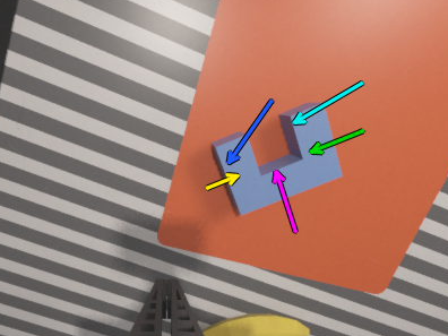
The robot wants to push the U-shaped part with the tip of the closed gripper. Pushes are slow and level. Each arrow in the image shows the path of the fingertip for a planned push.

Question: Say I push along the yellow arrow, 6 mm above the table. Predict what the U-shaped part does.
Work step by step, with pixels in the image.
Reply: The push goes from (207, 187) to (237, 175).
In the image, it goes mostly right.
The center of mass is at (275, 163).
The push's line passes through the center of mass.
Pushing right, through the center of mass, slides it with almost no turn.
Answer: It slides along with almost no turn.
